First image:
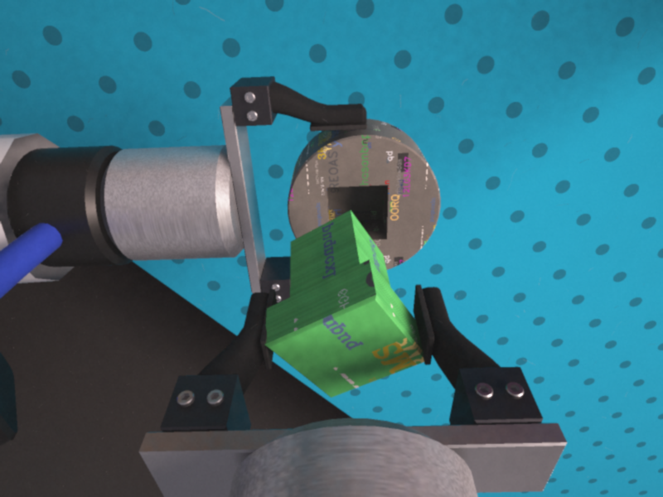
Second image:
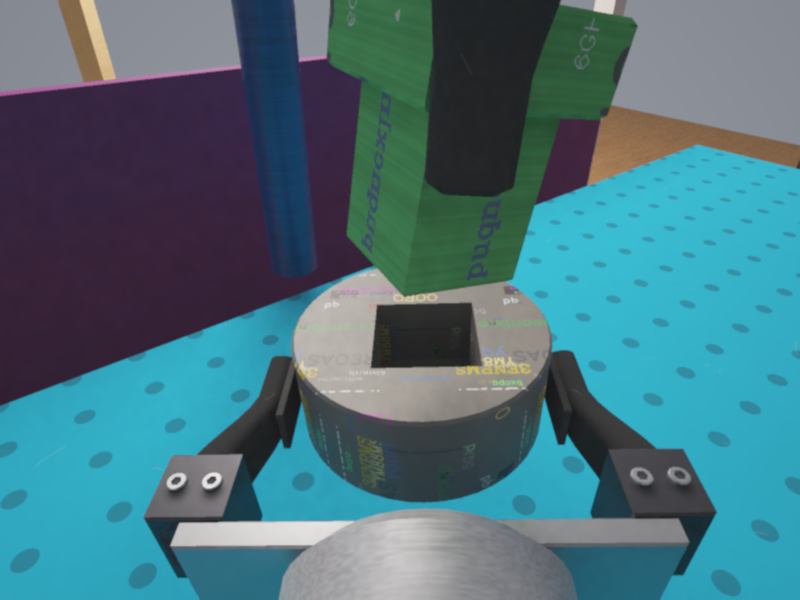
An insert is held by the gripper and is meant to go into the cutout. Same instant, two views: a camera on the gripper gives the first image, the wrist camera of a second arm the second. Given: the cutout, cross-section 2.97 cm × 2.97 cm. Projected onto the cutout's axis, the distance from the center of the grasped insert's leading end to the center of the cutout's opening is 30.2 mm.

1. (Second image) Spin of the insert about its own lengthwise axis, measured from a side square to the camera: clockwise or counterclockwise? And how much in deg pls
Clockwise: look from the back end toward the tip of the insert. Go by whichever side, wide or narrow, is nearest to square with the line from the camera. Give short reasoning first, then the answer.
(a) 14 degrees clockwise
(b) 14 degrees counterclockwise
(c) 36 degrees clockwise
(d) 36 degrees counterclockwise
Across its tip, its midline runs from (375, 265) to (473, 254)
Square to the camera, that would run from (370, 249) to (483, 270)
So it's rolled about 36° counterclockwise
Answer: d
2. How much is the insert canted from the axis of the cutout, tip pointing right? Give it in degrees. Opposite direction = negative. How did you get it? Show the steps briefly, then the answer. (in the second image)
Tip at (426, 259)
10 mm back along its center line: (434, 221)
If it were straight, that would be at (426, 221)
The difference has a component of 7.9 px right
At about 4.38 px/mm, that's 7.9 / 4.38 = 1.8 mm
Its back end leans asin(1.8 / 10) = 10° that way, so its tip points left
Answer: -10
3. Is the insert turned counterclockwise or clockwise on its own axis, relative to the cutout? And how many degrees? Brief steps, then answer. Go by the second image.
Across its tip, its midline runs from (375, 265) to (473, 254)
Matched to the cutout, that would run from (369, 251) to (483, 267)
So it's rolled about 29° counterclockwise
Answer: 29 degrees counterclockwise
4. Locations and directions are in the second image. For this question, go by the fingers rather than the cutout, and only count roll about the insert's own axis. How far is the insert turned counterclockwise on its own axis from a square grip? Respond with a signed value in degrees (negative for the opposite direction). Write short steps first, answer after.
Across its tip, its midline runs from (375, 265) to (473, 254)
Square in the fingers, that would run from (369, 252) to (483, 267)
So it's rolled about 29° counterclockwise
Answer: 29
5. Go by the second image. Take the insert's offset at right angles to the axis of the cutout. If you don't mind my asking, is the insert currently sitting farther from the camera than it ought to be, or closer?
closer
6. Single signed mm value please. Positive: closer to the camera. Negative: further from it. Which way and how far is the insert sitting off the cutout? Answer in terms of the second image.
10.3
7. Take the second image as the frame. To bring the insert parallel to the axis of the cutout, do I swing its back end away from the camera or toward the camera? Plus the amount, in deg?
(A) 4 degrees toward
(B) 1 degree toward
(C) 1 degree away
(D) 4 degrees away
A
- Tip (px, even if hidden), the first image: (337, 247)
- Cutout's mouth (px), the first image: (357, 214)
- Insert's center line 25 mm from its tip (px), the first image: (342, 288)
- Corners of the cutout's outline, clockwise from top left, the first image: (326, 187), (388, 184), (387, 239), (329, 241)
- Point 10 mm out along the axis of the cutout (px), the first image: (358, 223)
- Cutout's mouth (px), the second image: (425, 332)
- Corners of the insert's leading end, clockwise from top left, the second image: (350, 239), (444, 231), (507, 281), (404, 297)
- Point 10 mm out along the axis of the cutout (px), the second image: (424, 304)
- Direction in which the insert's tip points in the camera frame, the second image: [-0.15, 0.85, 0.51]
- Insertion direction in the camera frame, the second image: [0.04, 0.82, 0.57]
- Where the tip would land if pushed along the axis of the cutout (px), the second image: (428, 356)
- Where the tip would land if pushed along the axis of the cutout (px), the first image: (336, 216)
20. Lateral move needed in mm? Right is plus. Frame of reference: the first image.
10.3 mm
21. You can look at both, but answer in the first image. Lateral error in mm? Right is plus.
-10.3 mm
